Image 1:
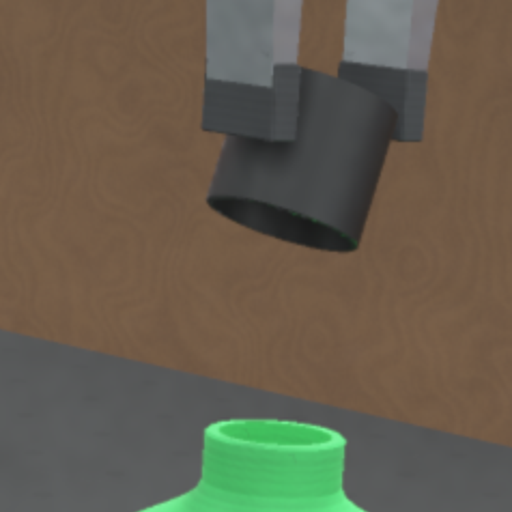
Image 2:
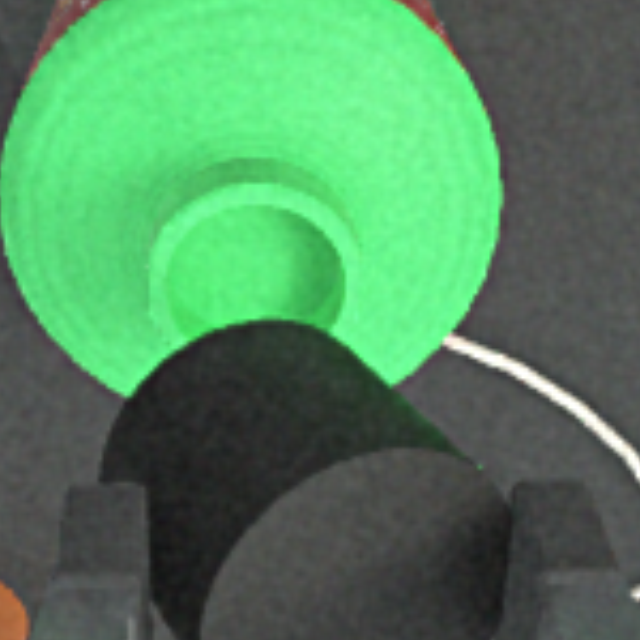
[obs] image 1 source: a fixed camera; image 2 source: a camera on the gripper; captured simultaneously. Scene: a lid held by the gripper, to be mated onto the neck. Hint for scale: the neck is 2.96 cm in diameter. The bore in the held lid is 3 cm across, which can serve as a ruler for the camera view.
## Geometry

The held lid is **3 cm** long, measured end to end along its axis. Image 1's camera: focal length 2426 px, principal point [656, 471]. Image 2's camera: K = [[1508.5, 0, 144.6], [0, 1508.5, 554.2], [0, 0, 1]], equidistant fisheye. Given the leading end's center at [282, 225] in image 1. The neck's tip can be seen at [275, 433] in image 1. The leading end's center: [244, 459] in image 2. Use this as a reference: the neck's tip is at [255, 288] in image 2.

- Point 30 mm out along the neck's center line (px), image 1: [285, 294]
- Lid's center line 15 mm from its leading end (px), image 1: [302, 158]
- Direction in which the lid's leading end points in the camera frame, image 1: [-0.27, 0.95, -0.14]
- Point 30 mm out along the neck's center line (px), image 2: [261, 397]
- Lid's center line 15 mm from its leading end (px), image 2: [301, 528]
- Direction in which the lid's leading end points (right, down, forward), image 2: [-0.33, -0.51, 0.79]
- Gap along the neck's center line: 45 mm
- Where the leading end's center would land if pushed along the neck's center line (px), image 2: [238, 284]
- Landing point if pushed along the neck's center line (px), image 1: [266, 434]
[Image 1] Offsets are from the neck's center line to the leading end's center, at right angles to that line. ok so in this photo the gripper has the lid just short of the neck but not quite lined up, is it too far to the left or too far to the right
too far to the left
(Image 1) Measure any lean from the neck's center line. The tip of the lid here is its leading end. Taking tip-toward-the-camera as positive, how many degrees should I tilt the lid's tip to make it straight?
-18 degrees
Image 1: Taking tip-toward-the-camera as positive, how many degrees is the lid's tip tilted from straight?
18 degrees
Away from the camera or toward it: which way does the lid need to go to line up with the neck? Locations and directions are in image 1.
away
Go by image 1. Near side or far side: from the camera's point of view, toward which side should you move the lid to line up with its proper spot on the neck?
Far side
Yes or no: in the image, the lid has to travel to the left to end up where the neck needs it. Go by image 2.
No
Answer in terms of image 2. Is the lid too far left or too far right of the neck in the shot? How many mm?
Left, 2 mm
